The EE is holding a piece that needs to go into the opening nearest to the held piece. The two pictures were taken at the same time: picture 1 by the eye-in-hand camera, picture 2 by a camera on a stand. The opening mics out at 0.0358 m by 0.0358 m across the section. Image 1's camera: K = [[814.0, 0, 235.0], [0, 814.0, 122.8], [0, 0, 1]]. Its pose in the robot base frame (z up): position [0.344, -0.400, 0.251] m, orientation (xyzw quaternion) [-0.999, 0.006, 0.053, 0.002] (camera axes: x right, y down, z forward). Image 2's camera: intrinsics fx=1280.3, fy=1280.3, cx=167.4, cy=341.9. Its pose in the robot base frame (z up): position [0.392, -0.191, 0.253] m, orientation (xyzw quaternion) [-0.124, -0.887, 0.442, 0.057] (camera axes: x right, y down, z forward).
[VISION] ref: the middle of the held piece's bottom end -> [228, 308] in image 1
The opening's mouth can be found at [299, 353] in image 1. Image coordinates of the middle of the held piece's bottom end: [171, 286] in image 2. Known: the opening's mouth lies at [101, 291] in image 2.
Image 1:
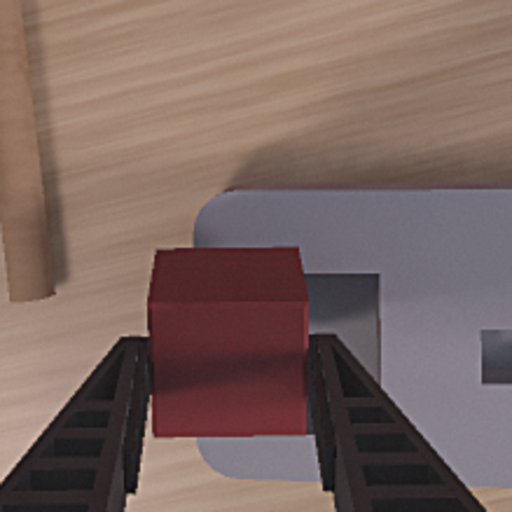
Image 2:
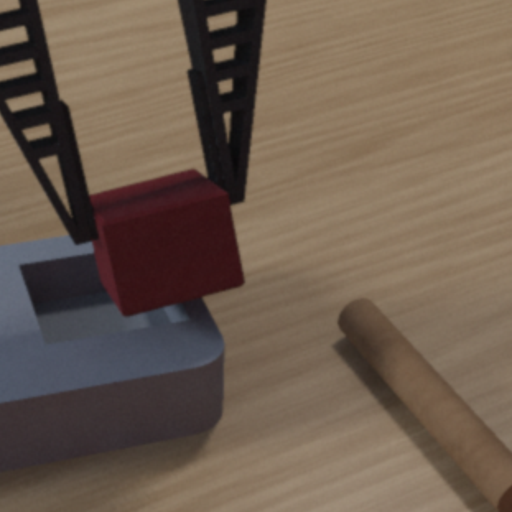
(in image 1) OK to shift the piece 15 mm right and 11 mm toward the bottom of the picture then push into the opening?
No. Tilt the piece's rear end 6.5° left and 18.4° toward the top of the picture, pivoting on its leading end. Then make that move, and slide it straight in.
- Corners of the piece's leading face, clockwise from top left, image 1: [160, 250], [293, 248], [291, 362], [165, 364]
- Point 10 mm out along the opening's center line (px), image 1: [298, 367]
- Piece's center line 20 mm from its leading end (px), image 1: [228, 362]
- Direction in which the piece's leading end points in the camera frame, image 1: [-0.01, -0.31, 0.95]
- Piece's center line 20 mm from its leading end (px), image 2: [154, 208]
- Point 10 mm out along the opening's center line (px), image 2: [99, 258]
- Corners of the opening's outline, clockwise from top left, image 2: [18, 264], [151, 243], [189, 319], [45, 344]
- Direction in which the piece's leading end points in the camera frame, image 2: [0.20, 0.92, 0.35]
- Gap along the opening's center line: 6 mm
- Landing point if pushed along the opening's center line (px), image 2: [171, 306]
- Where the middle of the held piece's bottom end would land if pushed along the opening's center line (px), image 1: [231, 302]
